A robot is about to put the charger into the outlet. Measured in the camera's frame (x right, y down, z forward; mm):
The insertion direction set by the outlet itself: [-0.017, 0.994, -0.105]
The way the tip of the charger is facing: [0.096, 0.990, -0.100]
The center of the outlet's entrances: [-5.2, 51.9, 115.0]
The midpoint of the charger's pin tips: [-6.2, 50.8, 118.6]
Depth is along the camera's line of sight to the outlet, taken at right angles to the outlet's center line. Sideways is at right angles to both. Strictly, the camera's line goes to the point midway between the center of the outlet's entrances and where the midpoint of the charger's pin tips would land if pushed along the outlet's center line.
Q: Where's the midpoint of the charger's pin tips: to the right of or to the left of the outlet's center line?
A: left

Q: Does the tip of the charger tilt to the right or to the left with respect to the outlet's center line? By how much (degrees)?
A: right, 6.5 deg

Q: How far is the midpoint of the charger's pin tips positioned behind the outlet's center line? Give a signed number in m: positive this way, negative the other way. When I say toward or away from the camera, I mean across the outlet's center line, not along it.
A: 0.0035
